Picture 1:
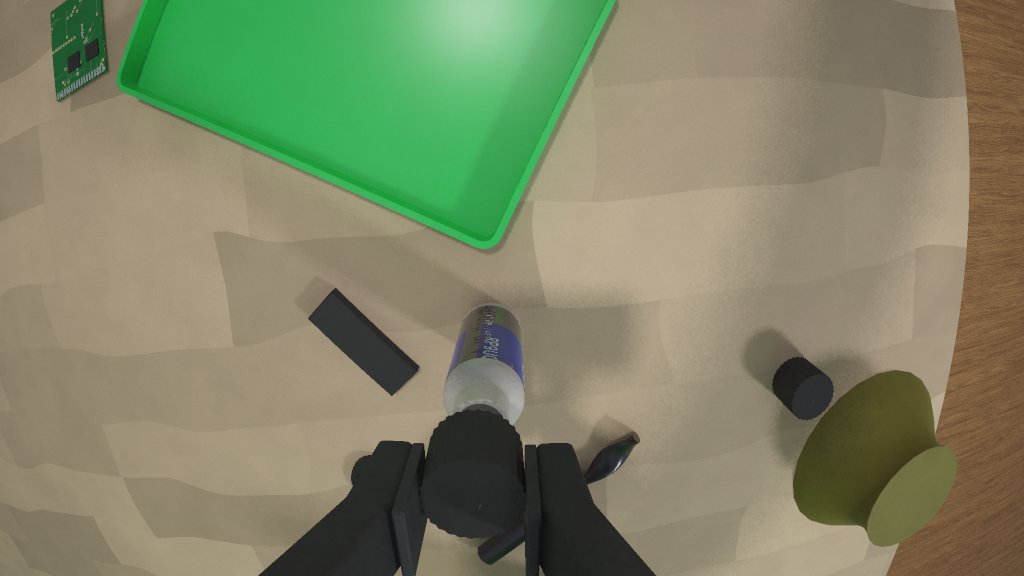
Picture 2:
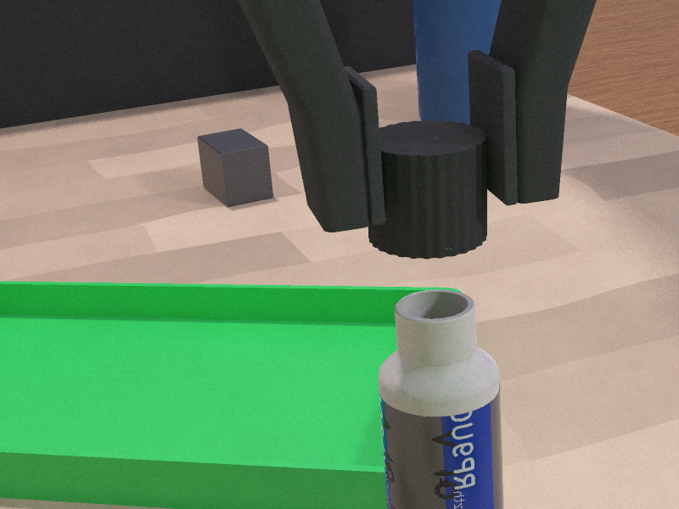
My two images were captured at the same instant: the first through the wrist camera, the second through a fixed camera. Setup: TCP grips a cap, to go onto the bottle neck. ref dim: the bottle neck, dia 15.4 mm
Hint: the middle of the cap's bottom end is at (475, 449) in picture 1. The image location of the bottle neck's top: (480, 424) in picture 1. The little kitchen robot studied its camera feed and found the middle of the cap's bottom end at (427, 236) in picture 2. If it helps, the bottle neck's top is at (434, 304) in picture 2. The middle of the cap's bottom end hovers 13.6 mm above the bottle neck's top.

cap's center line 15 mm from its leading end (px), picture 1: (473, 488)
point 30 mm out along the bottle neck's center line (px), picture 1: (472, 495)
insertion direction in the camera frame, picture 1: [0.00, -0.26, 0.97]
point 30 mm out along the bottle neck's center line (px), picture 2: (426, 153)
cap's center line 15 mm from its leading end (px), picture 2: (425, 159)
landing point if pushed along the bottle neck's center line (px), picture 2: (431, 302)
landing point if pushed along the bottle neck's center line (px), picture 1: (479, 420)
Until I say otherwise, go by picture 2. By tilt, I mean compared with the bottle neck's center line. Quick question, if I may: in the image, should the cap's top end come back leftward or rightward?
It should come back 1.7° leftward.
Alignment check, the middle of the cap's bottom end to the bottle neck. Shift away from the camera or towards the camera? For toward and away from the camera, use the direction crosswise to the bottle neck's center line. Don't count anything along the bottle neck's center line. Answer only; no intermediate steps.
towards
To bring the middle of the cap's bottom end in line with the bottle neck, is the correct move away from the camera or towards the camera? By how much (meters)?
towards, 0.0012 m
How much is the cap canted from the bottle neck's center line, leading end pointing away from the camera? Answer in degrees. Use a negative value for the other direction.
1.1
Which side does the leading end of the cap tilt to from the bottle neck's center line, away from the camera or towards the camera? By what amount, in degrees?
away, 1.1°
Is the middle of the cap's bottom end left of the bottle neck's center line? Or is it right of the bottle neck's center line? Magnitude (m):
left, 0.0007 m
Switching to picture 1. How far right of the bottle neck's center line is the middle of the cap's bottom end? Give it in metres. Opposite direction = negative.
-0.0005
